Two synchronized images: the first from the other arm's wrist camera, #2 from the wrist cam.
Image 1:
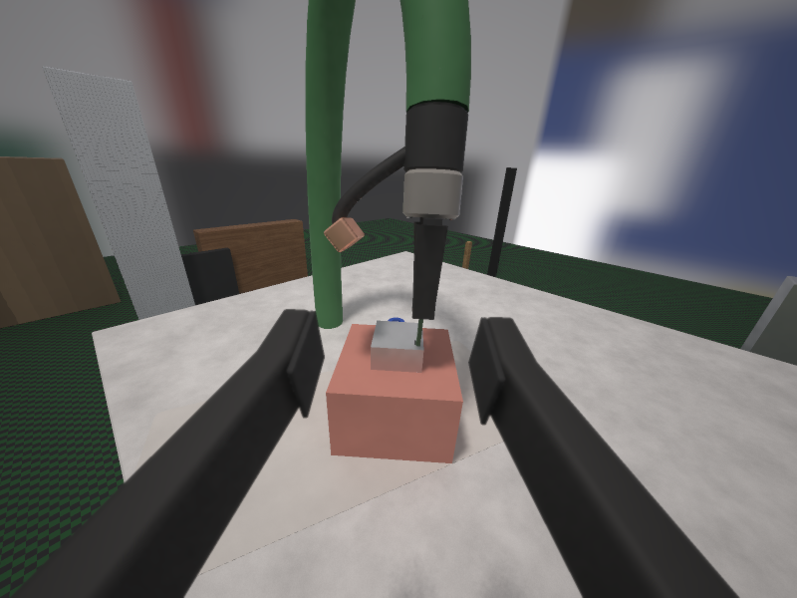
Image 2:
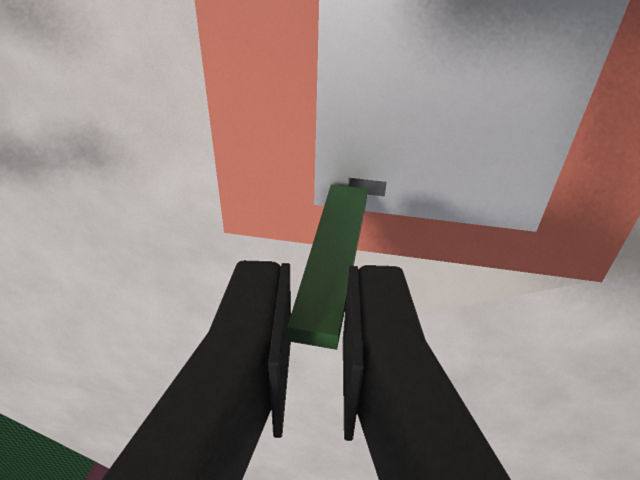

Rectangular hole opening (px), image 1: [416, 342]
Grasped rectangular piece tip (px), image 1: [418, 343]
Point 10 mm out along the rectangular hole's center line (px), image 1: [417, 335]
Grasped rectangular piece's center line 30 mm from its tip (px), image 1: [420, 320]
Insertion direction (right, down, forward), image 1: [-0.04, 0.91, 0.42]
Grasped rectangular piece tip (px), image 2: [348, 193]
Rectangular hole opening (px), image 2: [366, 187]
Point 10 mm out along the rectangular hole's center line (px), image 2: [363, 208]
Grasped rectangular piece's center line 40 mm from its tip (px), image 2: [320, 306]
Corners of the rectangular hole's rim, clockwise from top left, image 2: [348, 177], [386, 181], [384, 196], [347, 192]
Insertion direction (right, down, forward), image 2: [0.17, -0.62, 0.77]
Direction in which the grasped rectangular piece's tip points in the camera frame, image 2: [0.19, -0.64, 0.74]
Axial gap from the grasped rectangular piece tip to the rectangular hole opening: 2 mm
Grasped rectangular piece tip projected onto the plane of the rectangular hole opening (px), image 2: [349, 189]
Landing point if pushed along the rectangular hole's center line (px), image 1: [418, 344]

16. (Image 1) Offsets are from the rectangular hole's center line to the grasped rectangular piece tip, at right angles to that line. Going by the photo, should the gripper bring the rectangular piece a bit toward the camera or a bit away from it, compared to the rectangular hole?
A bit away from the camera, 4 mm.

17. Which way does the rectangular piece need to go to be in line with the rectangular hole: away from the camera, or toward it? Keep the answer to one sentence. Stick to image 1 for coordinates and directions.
It needs to go away from the camera.

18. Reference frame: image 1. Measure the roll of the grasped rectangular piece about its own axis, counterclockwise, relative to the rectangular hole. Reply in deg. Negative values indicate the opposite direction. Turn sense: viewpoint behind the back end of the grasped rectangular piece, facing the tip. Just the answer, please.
0

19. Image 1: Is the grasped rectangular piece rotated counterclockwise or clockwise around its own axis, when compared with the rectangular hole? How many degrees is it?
0°

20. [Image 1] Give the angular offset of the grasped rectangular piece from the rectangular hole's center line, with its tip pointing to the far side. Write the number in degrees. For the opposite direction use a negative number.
1

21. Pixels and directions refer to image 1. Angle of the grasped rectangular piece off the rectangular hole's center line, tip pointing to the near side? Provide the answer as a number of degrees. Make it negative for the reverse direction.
-1
